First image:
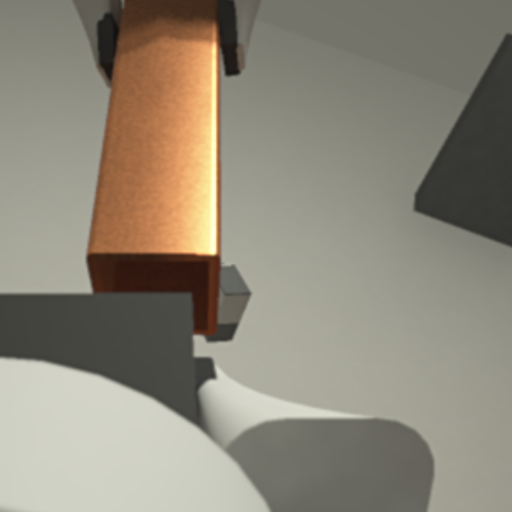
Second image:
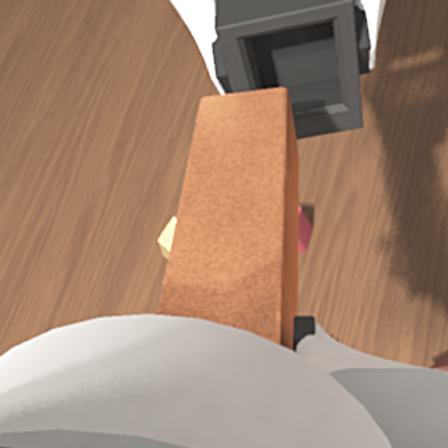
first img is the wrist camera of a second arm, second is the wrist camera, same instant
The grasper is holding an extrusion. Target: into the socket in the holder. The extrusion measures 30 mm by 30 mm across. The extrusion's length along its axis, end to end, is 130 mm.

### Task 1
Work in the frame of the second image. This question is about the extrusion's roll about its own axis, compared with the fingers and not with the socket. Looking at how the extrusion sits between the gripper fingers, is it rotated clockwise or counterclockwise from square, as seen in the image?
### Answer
Counterclockwise

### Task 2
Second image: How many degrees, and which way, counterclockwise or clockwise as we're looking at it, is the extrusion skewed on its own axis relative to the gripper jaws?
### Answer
8 degrees counterclockwise

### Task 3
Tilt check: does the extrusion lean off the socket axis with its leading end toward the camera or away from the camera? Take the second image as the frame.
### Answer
Away

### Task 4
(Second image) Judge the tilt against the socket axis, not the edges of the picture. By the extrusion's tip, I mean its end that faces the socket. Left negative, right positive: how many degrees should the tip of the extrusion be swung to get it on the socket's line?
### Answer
-3°

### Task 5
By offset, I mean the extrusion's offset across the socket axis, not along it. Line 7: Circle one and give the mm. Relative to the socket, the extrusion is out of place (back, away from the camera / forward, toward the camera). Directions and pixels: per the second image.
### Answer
Back, away from the camera, 7.1 mm

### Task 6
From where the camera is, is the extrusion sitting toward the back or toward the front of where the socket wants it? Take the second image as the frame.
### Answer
back

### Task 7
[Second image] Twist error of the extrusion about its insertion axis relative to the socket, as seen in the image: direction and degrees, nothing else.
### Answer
clockwise 2°

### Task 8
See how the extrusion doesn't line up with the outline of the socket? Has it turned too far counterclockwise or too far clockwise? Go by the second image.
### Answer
clockwise

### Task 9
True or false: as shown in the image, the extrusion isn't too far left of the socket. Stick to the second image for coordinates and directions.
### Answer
False

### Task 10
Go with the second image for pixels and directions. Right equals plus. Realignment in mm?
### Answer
16.5 mm
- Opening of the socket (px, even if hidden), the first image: (73, 361)
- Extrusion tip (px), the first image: (155, 297)
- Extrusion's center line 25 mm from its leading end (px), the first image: (160, 222)
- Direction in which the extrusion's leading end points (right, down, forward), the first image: [-0.05, 0.85, -0.53]
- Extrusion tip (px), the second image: (252, 132)
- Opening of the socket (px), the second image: (296, 76)
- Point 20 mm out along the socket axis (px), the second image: (298, 109)
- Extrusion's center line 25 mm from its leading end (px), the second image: (247, 179)
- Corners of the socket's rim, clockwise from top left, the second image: (243, 42), (334, 23), (343, 106), (263, 121)
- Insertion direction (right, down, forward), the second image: [-0.05, -0.84, 0.54]
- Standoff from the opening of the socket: 21.9 mm
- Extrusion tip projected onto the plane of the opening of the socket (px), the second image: (251, 95)
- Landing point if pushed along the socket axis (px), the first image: (155, 372)

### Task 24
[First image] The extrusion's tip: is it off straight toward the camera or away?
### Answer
Away, by 3°.

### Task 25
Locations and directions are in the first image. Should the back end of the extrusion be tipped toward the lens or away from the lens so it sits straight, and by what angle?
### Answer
Away from the lens, 3°
